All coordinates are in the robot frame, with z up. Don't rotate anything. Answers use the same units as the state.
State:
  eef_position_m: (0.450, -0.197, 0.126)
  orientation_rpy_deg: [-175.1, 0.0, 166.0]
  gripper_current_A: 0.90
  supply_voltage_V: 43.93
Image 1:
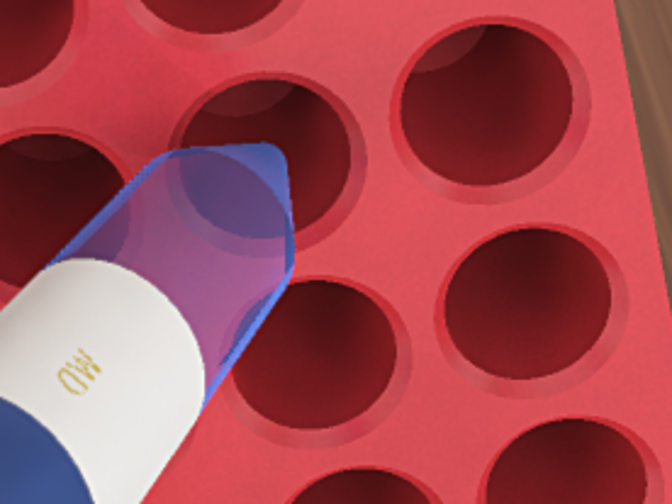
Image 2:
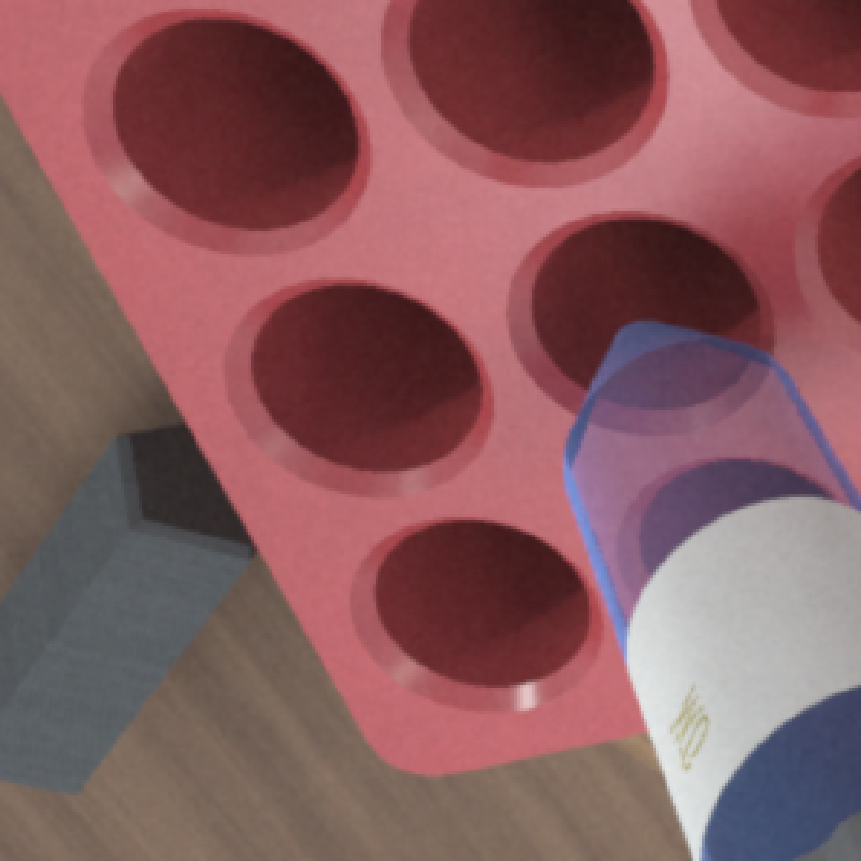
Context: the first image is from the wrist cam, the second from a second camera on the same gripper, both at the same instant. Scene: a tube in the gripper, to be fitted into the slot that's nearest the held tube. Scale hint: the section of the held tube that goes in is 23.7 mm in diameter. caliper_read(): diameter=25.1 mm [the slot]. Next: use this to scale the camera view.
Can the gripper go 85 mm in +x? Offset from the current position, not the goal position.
(0.085, 0.000, 0.000)
